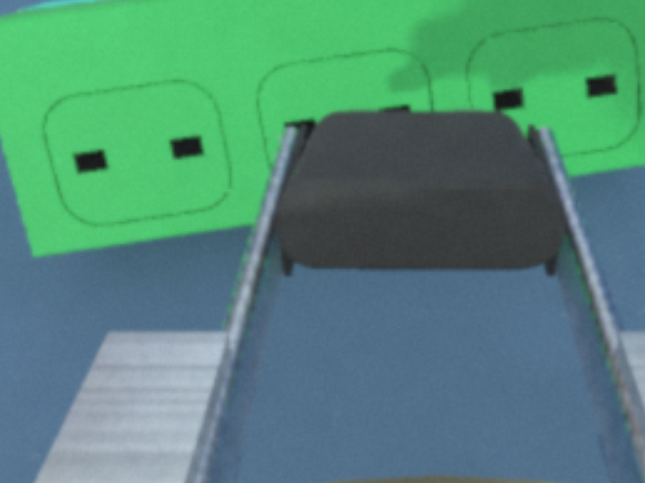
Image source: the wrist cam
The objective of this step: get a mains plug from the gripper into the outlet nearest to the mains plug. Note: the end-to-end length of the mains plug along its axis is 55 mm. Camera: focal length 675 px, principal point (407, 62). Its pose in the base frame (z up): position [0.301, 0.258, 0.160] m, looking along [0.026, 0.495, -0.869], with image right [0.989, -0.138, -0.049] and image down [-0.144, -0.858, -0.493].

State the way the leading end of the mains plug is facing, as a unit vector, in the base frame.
[0.05, 0.65, -0.76]

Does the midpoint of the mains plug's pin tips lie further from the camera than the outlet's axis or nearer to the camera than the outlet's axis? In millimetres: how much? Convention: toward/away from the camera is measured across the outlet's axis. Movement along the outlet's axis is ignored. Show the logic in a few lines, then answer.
Leading end at (416, 116), outlet at (348, 123)
Gap along the axis ≈ 11.6 mm
Pushed straight in, it lands at (412, 101)
Its miss has a component of 17.4 px nearer to the camera
Scale that way ≈ 4.17 px/mm
Offset = 17.4 / 4.17 = 4.2 mm
Final answer: Nearer, 4.2 mm

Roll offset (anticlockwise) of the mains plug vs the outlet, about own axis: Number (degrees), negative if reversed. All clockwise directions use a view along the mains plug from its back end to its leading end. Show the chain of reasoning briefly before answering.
Across its leading end, its midline runs from (349, 116) to (482, 116)
Matched to the outlet, that would run from (350, 125) to (481, 107)
So it's rolled about 8° clockwise
Final answer: -8

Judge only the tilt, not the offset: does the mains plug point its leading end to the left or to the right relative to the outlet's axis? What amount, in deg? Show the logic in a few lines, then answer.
Leading end at (416, 116)
50 mm back along its center line: (420, 212)
If it were straight, that would be at (440, 217)
The difference has a component of 19.7 px to the left
At about 7.07 px/mm, that's 19.7 / 7.07 = 2.8 mm
Its back end leans asin(2.8 / 50) = 3° that way, so its leading end points to the right
Final answer: Right, 3°

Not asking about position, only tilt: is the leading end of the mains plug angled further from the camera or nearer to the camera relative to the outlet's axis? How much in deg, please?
Further, 1°
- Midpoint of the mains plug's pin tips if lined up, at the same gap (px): (347, 139)
